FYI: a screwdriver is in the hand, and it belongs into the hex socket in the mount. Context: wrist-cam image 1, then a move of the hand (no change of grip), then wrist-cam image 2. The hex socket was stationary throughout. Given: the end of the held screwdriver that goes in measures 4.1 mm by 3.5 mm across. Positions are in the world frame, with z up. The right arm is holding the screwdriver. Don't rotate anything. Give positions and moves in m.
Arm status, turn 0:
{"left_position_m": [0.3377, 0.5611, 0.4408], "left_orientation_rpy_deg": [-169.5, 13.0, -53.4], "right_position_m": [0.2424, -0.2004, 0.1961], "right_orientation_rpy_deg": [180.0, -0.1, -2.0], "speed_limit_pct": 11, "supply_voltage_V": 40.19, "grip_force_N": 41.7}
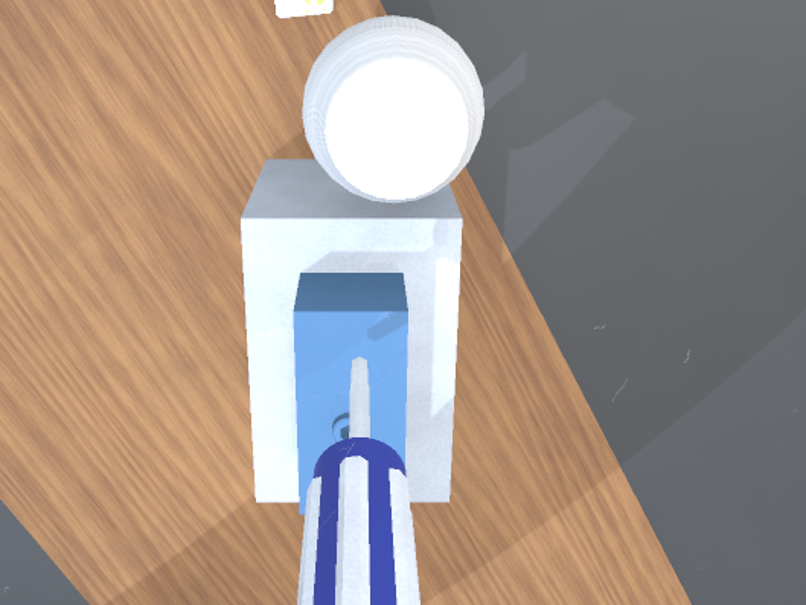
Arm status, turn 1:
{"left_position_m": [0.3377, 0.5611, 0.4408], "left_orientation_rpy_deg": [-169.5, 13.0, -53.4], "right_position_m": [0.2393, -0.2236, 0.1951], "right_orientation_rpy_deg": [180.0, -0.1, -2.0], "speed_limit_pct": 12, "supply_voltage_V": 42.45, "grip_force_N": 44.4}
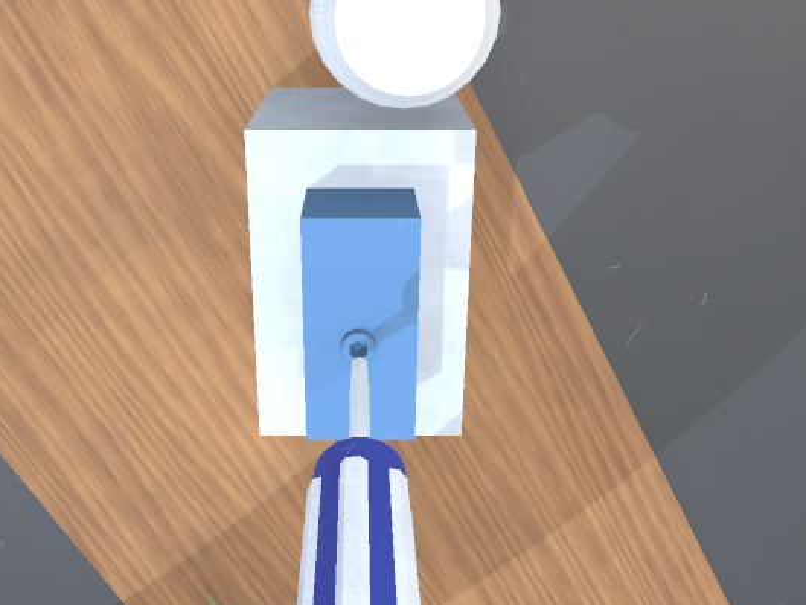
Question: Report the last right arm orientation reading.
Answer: [180.0, -0.1, -2.0]
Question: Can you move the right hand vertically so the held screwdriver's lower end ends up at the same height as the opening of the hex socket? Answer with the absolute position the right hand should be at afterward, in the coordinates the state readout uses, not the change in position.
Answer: [0.2393, -0.2236, 0.1885]
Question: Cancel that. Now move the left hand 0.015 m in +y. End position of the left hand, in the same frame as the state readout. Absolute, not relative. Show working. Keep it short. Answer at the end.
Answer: Now at [0.3377, 0.5611, 0.4408]
Move by [0.0000, 0.0150, 0.0000]
x: 0.3377 + 0.0000 = 0.3377
y: 0.5611 + 0.0150 = 0.5761
z: 0.4408 + 0.0000 = 0.4408
Answer: [0.3377, 0.5761, 0.4408]
